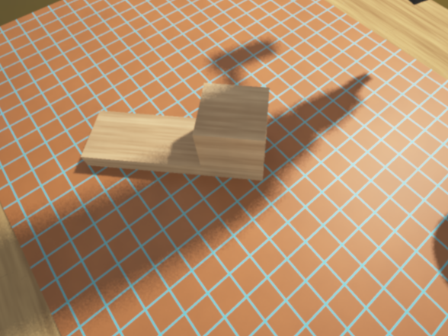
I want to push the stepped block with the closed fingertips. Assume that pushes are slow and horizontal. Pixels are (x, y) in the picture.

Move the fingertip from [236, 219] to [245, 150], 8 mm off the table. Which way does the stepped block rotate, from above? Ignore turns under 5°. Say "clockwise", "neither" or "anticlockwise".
anticlockwise
